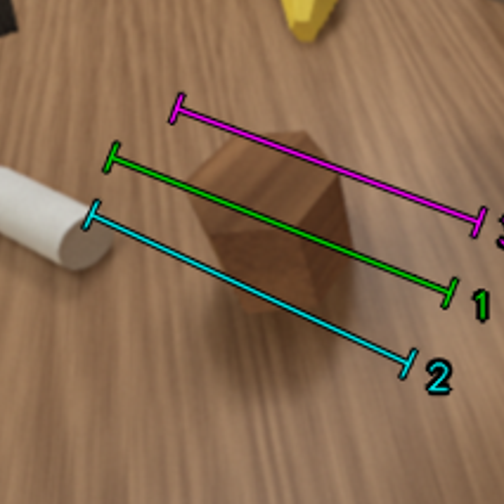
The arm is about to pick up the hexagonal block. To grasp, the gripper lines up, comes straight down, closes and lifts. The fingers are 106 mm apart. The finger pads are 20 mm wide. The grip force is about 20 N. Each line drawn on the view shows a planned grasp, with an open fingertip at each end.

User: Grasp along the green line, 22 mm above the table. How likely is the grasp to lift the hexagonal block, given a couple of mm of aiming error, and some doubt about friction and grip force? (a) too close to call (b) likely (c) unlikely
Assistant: b
